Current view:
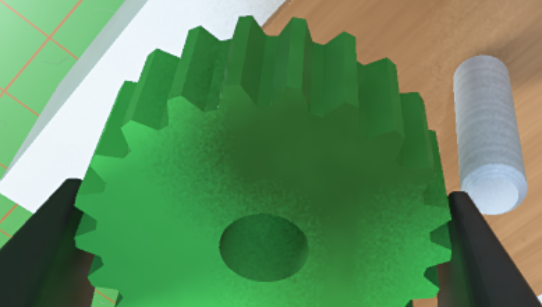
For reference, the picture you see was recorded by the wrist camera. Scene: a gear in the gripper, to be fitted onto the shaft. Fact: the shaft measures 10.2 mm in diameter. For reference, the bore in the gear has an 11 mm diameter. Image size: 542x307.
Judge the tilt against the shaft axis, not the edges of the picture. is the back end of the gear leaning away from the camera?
no
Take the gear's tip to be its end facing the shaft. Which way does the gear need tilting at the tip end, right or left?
Right
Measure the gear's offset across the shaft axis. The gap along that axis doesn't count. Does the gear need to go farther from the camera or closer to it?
Farther from the camera, by 11.1 mm.
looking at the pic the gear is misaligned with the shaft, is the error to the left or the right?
to the left
